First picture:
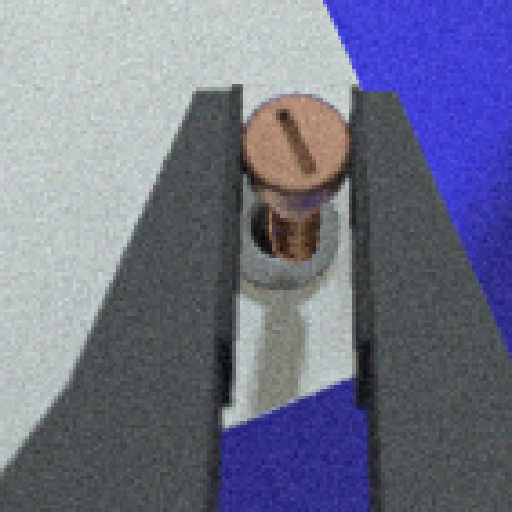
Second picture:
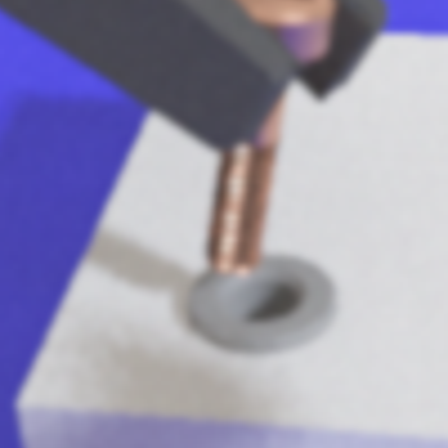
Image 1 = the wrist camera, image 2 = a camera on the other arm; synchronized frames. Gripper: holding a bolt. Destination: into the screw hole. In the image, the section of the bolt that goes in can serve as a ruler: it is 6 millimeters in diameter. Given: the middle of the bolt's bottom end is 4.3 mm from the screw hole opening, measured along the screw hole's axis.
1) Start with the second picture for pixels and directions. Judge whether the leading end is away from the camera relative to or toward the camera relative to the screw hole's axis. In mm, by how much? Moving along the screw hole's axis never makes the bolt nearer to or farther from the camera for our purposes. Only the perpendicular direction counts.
Away, 0.6 mm

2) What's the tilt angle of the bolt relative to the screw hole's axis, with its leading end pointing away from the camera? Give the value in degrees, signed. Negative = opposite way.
-3

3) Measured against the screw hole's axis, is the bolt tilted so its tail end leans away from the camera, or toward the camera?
Away

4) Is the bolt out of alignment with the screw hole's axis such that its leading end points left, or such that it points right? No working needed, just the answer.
Left

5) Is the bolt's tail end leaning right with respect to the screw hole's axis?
Yes
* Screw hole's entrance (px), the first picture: [280, 227]
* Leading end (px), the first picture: [295, 241]
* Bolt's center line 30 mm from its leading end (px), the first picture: [296, 142]
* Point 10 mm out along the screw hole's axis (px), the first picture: [293, 209]
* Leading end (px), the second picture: [231, 259]
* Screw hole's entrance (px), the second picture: [262, 294]
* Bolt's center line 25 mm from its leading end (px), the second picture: [266, 37]
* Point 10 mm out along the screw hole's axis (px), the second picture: [256, 213]
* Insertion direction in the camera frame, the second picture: [0.01, 0.82, 0.58]
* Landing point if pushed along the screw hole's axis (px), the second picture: [234, 293]
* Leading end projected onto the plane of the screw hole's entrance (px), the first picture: [289, 248]
